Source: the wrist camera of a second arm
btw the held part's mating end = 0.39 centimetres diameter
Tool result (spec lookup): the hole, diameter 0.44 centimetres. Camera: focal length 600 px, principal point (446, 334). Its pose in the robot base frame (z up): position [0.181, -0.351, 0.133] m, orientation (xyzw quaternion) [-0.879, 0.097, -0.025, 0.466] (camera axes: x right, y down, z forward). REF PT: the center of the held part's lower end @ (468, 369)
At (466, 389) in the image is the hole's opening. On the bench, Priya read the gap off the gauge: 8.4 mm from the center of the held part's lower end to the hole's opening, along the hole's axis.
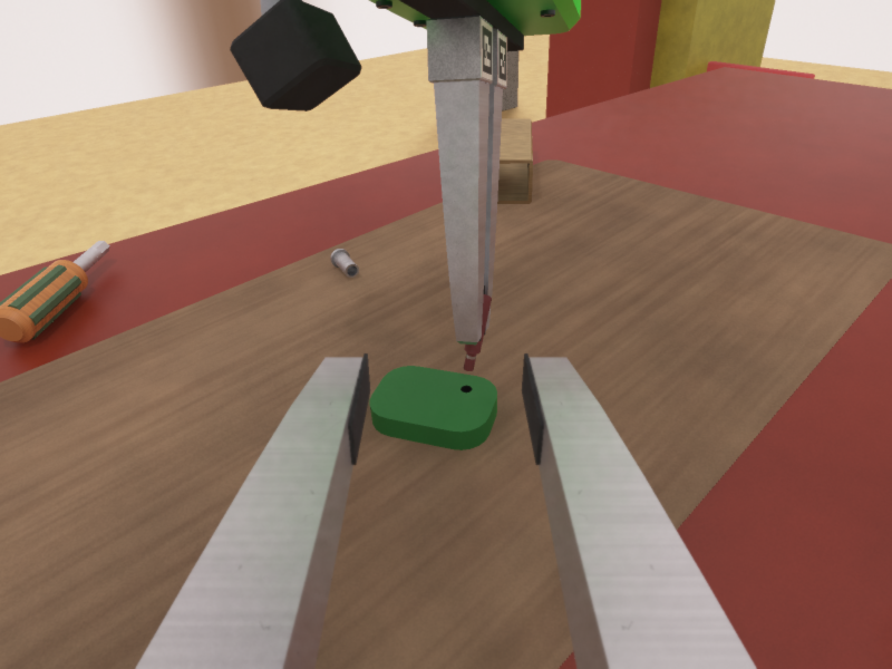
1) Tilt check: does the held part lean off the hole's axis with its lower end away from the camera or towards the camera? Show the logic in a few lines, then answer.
Lower end at (468, 369)
20 mm back along its center line: (478, 321)
If it were straight, that would be at (466, 325)
The difference has a component of 5.0 px away from the camera
At about 1.52 px/mm, that's 5.0 / 1.52 = 3.3 mm
Its top leans asin(3.3 / 20) = 9° that way, so its lower end points towards the camera
So: Towards
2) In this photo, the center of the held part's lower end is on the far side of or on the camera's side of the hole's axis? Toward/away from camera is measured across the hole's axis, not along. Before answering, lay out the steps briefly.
Lower end at (468, 369), hole at (466, 389)
Gap along the axis ≈ 8.4 mm
Pushed straight in, it lands at (468, 386)
Its miss has a component of 2.7 px away from the camera
Scale that way ≈ 1.65 px/mm
Offset = 2.7 / 1.65 = 1.6 mm
So: Far side
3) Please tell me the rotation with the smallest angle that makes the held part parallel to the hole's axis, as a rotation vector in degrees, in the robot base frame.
[7, -14, 0]
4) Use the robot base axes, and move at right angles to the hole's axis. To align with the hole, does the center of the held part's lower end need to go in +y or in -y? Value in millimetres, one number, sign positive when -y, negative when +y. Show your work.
Move right ≈ -1.0 mm, along [0.98, -0.20, 0.00]
Move away from the camera ≈ -1.6 mm, along [0.20, 0.98, 0.00]
y: -1.0 × -0.2 + -1.6 × 0.98 = -1.4 mm
So: 1.4
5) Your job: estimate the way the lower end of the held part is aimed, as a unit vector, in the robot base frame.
[-0.24, -0.12, -0.96]
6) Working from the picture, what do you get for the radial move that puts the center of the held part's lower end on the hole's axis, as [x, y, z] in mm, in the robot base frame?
[-1.3, -1.4, 0.0]
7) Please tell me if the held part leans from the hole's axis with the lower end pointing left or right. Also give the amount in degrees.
Left, 12°
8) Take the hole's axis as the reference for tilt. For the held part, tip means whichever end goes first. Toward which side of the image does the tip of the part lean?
Left
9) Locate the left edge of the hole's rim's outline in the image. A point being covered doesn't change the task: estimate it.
(460, 389)
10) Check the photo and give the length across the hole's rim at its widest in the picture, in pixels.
11 px
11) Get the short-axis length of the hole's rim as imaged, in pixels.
7 px
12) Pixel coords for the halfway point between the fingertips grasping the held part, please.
(473, 337)
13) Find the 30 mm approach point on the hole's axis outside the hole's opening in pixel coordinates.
(464, 324)
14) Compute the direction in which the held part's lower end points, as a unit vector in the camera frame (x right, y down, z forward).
[-0.17, 0.89, 0.41]
